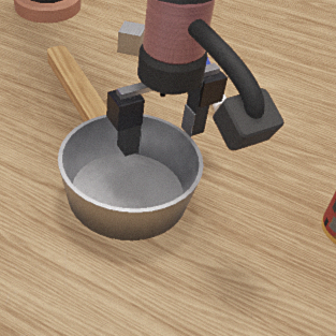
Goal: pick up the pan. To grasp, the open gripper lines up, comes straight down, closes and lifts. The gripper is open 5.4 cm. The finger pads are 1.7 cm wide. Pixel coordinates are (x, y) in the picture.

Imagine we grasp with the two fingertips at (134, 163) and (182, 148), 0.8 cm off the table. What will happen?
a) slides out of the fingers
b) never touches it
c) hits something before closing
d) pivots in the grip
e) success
d
